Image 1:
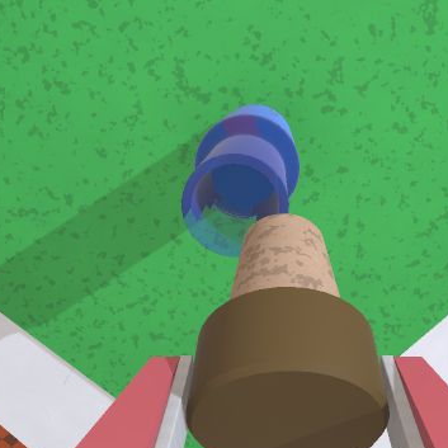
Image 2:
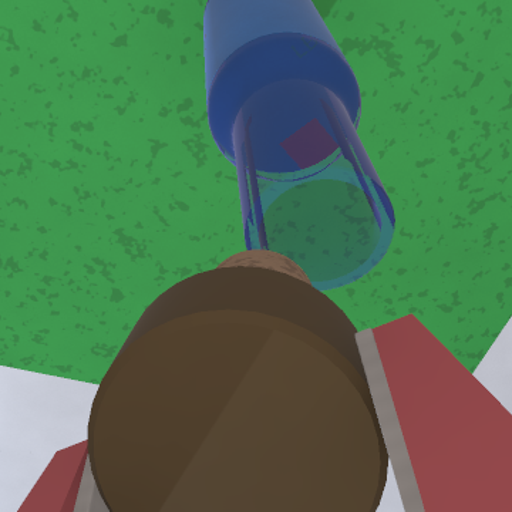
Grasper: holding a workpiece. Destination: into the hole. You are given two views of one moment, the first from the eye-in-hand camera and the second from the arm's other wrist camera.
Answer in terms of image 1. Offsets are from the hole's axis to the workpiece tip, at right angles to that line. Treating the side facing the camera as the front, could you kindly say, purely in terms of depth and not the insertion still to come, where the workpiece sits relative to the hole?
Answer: Behind it
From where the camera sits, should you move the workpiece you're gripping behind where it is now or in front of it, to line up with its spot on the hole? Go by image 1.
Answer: In front
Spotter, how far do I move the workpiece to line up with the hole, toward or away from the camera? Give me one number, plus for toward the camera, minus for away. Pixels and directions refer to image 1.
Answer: +2.9 mm
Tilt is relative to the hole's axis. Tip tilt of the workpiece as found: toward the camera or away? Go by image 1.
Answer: As found, the tip is tilted 20° toward the camera.
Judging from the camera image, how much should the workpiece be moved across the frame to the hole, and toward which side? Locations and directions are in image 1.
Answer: 13.4 mm toward the left
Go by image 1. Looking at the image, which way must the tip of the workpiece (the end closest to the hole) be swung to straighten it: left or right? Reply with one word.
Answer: right
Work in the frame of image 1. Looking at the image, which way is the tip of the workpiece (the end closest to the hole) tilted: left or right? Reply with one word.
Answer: left
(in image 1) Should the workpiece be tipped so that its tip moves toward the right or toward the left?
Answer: Its tip should move toward the right.
